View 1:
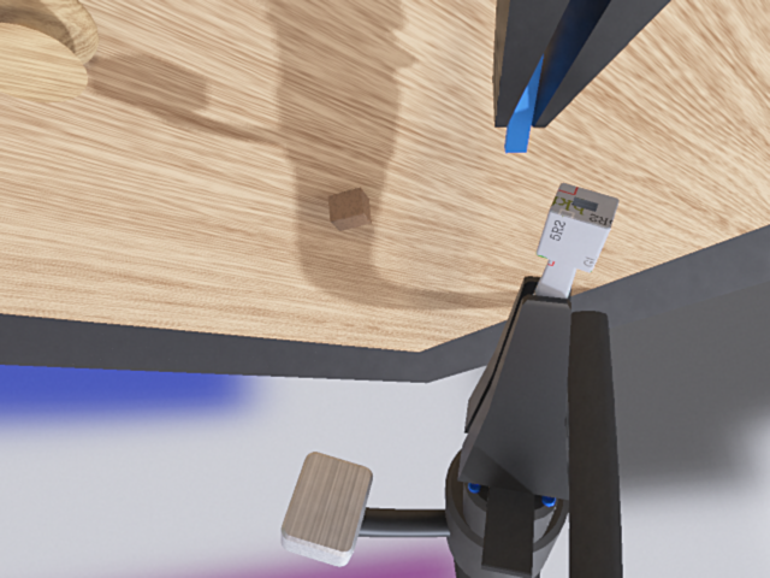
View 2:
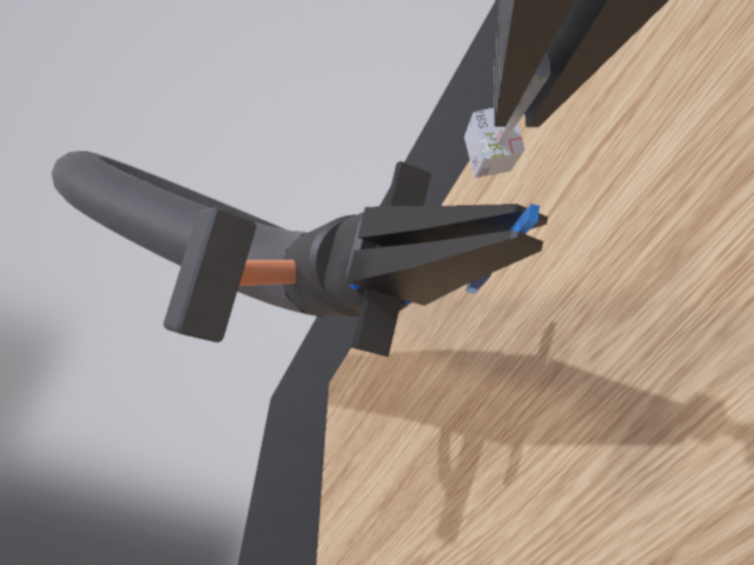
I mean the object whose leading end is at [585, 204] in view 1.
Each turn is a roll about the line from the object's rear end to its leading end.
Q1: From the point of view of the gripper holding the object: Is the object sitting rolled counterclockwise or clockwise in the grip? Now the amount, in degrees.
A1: Counterclockwise, 14°

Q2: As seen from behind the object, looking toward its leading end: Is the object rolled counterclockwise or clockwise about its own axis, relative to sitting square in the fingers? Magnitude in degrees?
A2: Counterclockwise, 14°

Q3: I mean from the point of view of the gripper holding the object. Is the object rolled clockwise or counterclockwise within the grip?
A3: Counterclockwise

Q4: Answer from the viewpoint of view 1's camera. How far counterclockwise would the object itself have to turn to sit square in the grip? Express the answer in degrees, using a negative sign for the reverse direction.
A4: 14
